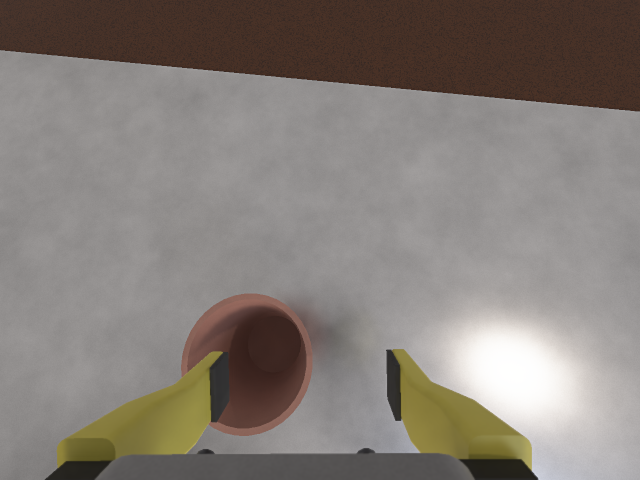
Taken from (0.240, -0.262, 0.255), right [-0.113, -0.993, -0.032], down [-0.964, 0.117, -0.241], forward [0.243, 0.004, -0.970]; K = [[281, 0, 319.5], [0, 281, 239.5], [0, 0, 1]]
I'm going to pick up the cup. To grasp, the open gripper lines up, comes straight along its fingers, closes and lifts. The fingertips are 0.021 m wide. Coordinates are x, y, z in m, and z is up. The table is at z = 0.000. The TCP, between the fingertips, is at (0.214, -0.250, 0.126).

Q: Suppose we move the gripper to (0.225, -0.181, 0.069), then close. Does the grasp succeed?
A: Yes
